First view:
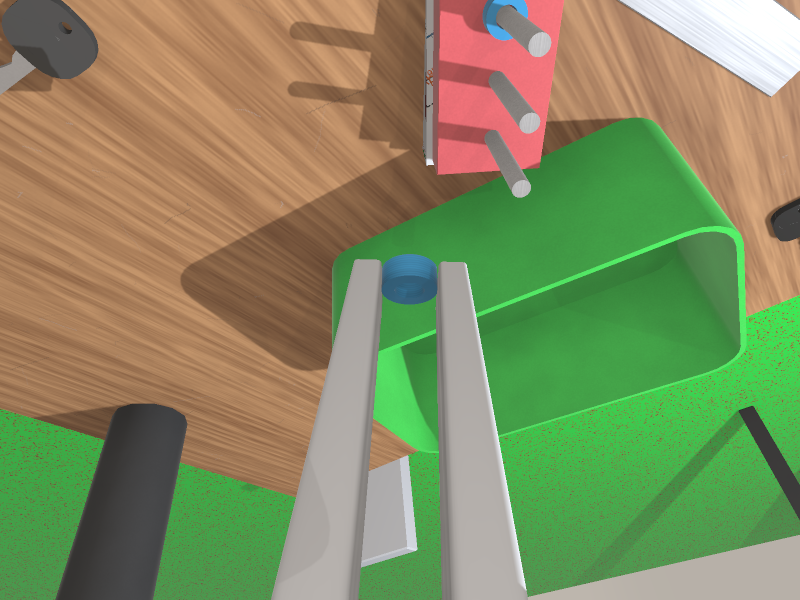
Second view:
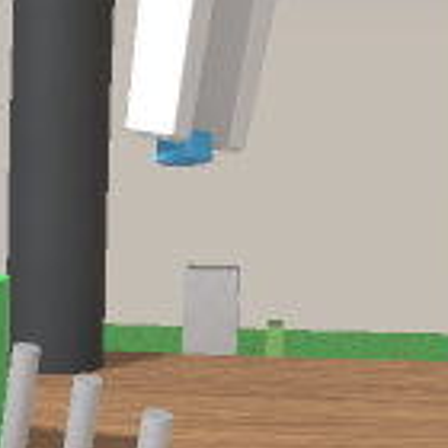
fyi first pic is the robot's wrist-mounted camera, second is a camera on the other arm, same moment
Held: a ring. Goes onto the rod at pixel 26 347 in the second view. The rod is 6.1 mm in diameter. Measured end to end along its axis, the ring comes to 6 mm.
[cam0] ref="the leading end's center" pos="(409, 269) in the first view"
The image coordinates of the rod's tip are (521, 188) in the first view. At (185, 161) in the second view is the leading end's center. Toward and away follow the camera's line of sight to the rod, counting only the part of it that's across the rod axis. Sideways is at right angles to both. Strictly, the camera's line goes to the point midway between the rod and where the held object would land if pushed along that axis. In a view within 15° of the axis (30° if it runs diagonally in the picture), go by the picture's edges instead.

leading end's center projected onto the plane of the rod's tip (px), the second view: (158, 333)
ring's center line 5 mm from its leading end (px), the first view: (409, 286)
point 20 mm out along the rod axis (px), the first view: (539, 221)
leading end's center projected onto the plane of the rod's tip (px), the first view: (396, 189)
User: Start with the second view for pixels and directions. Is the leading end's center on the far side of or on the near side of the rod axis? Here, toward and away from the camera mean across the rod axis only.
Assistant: far side
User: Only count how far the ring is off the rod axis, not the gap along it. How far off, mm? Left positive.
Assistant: -30 mm
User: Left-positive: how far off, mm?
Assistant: -30 mm
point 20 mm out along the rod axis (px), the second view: (38, 260)
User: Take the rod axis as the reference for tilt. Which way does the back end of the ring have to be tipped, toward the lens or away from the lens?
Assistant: Toward the lens
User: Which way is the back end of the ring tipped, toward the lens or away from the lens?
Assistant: Away from the lens
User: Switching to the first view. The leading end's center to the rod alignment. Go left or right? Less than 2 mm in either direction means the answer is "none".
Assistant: right
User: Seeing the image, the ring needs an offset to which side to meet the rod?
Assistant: The right
